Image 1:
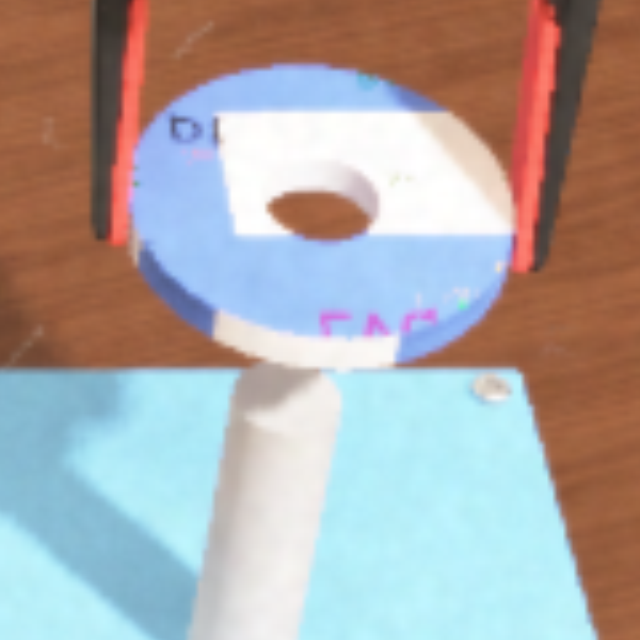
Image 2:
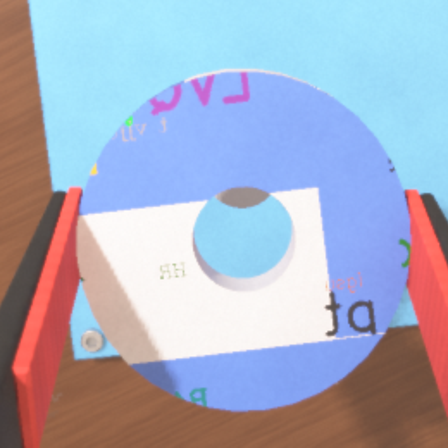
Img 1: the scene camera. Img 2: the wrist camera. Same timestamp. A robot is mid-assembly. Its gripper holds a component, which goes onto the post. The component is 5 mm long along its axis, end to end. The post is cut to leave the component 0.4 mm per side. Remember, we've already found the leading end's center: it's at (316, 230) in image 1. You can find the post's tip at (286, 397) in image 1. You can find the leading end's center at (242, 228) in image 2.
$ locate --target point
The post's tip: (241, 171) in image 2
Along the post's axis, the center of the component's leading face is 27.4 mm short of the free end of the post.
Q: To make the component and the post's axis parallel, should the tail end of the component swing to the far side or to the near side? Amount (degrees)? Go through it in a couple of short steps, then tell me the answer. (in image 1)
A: If it were straight, the component would be seen about 51° from end-on
It's seen about 46° from end-on
Its tail end leans 51 - 46 = 5° to the near side, so its leading end points to the far side
So: far side, 5°
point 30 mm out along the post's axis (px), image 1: (319, 215)
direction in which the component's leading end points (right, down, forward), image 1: [-0.09, 0.71, 0.70]
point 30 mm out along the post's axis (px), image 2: (242, 234)
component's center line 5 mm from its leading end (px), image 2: (243, 238)
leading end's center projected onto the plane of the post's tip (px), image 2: (241, 171)
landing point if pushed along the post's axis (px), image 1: (286, 396)
